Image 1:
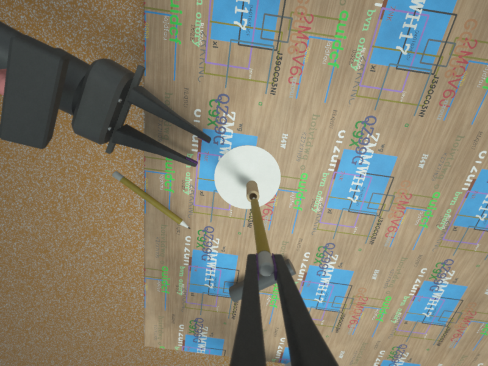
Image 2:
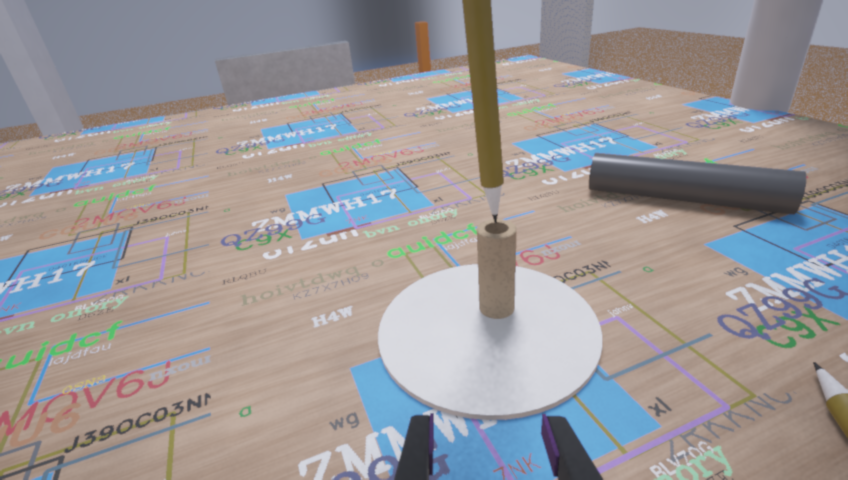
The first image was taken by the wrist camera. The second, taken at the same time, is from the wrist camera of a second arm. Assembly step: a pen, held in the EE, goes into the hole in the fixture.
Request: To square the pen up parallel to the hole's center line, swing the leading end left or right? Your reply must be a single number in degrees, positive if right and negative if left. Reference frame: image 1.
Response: 1
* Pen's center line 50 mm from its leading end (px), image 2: x=486, y=110
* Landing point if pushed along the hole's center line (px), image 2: x=495, y=227
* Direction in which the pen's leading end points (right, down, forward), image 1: [0.02, -0.22, 0.97]
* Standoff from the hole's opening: 2.5 mm
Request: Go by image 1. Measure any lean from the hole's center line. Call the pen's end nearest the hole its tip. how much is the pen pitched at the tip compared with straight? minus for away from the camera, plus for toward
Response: -4°
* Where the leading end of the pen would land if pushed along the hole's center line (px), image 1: x=253, y=196
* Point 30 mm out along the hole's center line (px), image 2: x=496, y=163
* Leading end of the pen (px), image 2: x=495, y=222
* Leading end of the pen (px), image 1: x=253, y=197
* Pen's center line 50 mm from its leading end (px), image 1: x=256, y=211
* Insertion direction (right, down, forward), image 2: [0.08, 0.85, 0.51]
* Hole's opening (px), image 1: x=253, y=196
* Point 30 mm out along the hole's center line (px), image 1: x=254, y=206
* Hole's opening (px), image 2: x=496, y=227
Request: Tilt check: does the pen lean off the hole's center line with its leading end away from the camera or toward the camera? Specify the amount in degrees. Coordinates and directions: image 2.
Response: Away, 2°
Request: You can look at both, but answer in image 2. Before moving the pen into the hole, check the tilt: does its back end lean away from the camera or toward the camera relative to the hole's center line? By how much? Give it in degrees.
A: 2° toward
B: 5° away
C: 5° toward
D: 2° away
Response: A
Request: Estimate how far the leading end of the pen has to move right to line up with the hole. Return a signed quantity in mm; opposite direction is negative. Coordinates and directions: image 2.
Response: 0.4
